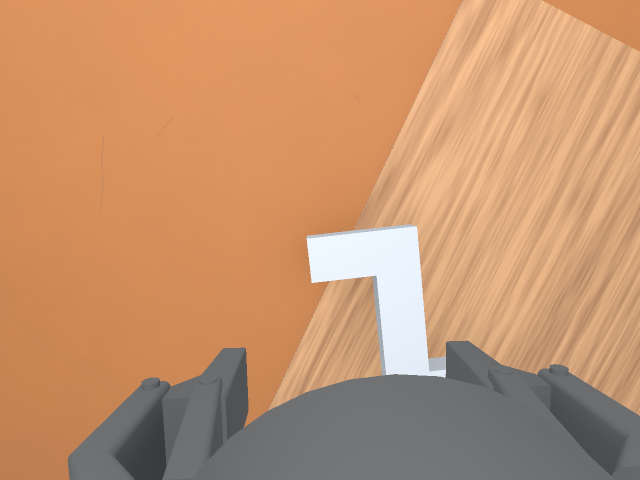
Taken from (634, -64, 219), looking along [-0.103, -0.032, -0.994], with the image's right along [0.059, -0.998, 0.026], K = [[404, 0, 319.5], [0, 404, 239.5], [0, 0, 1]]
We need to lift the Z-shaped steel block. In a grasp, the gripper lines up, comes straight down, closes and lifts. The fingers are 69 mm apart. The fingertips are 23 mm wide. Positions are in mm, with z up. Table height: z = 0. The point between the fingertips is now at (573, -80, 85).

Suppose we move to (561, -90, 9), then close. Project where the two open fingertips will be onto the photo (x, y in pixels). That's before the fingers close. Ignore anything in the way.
(285, 338) and (412, 334)

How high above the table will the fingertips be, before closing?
9 mm

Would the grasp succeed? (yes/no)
no

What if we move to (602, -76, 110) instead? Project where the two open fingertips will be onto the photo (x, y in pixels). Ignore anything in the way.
(220, 319) and (467, 312)

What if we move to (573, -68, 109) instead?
(190, 415) and (430, 407)
